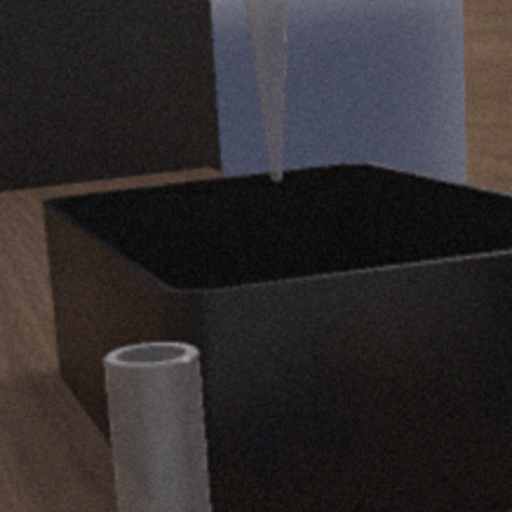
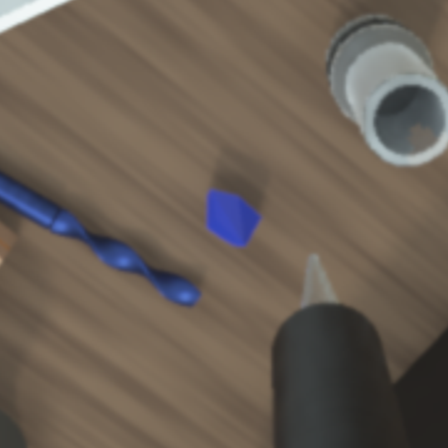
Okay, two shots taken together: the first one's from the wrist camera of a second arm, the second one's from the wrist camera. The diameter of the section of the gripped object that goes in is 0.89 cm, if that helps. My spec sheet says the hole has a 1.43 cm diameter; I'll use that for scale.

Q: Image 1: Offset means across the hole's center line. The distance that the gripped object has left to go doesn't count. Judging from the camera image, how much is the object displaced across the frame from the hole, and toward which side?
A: 27 mm toward the right
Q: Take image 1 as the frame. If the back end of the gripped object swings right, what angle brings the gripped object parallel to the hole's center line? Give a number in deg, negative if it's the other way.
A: 0
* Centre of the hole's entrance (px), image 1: (151, 353)
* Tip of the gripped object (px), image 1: (276, 180)
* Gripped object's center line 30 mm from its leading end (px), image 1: (267, 20)
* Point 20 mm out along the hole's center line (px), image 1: (142, 255)
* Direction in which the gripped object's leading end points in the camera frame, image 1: [0.10, 0.96, 0.28]
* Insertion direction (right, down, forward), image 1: [0.10, 0.96, 0.28]
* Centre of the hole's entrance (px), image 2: (409, 120)
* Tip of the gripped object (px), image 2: (313, 258)
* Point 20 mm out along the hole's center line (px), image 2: (424, 143)
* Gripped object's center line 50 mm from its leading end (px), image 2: (330, 383)
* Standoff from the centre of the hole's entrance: 32 mm
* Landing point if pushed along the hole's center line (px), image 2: (306, 207)
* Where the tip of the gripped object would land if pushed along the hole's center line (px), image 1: (285, 340)
